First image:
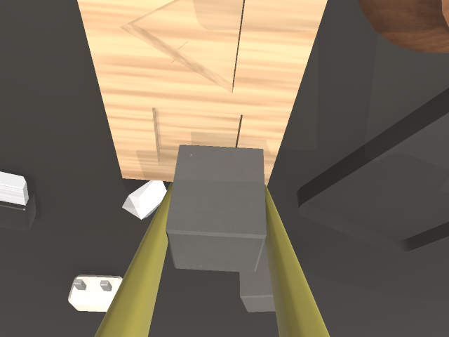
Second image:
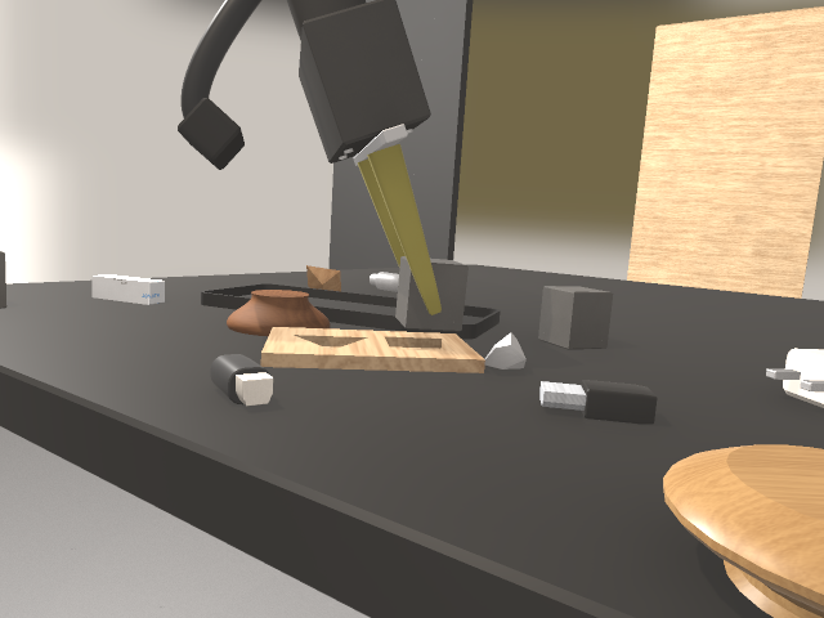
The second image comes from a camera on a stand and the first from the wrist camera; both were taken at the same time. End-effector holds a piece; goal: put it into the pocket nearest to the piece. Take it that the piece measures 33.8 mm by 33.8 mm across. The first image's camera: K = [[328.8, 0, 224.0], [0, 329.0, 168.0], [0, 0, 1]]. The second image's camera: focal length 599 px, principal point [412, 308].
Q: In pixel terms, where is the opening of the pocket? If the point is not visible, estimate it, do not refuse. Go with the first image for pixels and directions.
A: [196, 142]
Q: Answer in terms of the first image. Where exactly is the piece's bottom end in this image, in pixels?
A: [220, 170]
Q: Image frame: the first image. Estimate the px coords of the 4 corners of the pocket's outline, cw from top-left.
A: [152, 107], [242, 115], [233, 170], [158, 165]
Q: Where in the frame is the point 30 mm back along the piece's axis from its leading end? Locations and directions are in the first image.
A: [216, 231]
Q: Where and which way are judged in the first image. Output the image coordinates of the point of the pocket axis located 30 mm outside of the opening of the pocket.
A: [191, 199]
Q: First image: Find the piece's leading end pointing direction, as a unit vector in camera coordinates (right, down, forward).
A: [0.04, -0.79, 0.61]
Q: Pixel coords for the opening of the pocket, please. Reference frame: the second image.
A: [417, 343]
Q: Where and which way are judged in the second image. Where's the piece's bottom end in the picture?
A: [427, 325]
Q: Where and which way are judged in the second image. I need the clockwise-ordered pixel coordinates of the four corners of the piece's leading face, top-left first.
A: [396, 318], [445, 321], [459, 332], [406, 329]
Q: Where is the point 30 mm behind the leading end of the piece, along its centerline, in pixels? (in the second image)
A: [432, 276]
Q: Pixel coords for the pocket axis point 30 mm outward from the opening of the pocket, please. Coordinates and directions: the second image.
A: [421, 293]
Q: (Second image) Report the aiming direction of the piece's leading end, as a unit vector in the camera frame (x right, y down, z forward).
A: [-0.09, 0.98, 0.16]
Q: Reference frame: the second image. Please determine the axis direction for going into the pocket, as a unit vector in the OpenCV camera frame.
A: [-0.07, 0.99, 0.14]
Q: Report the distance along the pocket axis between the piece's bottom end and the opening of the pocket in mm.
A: 9.3 mm
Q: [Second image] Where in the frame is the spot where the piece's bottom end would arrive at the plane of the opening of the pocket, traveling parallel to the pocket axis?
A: [426, 340]
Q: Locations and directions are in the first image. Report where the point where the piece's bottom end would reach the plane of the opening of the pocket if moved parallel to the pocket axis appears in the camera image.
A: [221, 154]
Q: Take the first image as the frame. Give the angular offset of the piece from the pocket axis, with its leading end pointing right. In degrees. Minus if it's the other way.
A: 1
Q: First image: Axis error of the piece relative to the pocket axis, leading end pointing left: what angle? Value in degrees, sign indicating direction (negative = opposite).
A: -1
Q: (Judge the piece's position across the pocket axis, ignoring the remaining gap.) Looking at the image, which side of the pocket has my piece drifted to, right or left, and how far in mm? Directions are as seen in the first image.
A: Right, 11.4 mm
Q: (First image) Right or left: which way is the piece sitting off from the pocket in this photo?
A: right
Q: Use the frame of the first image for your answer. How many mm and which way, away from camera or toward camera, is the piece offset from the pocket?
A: 7.0 mm away from the camera.
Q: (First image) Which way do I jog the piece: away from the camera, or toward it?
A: toward
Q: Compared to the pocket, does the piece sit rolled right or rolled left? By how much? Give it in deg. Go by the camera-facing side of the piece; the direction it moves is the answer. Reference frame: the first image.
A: left, 3 deg
